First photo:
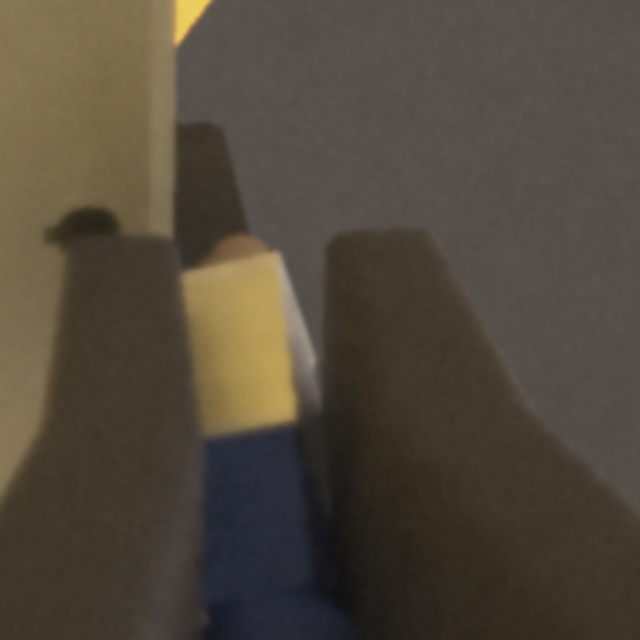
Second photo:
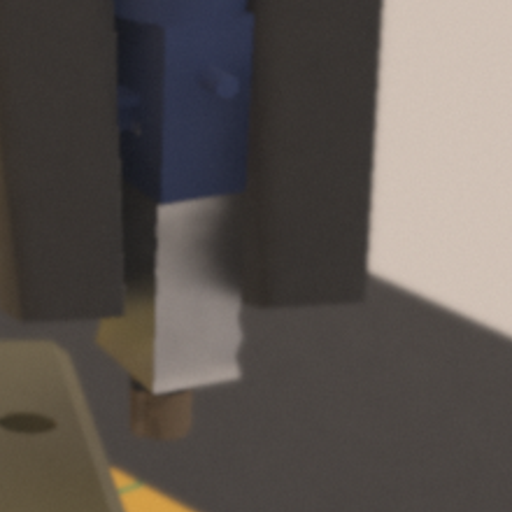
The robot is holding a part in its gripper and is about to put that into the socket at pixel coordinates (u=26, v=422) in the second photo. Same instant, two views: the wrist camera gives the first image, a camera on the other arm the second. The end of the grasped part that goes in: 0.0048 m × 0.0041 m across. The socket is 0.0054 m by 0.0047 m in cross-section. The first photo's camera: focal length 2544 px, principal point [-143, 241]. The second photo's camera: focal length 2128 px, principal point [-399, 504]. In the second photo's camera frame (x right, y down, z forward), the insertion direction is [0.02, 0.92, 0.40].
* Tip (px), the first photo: [239, 254]
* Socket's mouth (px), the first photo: [88, 234]
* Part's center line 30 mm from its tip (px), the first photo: [272, 585]
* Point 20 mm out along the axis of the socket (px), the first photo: [118, 426]
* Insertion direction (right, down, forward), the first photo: [-0.03, -0.62, 0.78]
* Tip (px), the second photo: [164, 430]
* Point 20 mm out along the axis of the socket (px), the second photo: [42, 185]
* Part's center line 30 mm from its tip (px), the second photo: [173, 69]
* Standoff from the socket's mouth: 0 mm
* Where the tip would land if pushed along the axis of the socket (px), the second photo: [163, 434]
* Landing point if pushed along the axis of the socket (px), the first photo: [239, 251]
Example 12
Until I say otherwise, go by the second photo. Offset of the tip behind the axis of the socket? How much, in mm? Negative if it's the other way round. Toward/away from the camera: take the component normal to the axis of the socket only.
-1
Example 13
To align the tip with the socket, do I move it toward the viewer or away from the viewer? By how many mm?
Away, 1 mm
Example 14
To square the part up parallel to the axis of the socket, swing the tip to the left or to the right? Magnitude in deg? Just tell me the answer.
Left, 3°
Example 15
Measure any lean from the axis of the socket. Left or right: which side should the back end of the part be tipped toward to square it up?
Right
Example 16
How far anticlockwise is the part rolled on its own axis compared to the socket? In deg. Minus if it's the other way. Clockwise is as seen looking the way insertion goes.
16
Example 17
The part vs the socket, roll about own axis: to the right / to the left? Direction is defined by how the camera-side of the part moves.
Right
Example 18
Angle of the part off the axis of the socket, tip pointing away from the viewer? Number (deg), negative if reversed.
5
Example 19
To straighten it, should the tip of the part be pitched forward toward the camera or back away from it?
The tip should be pitched forward toward the camera.
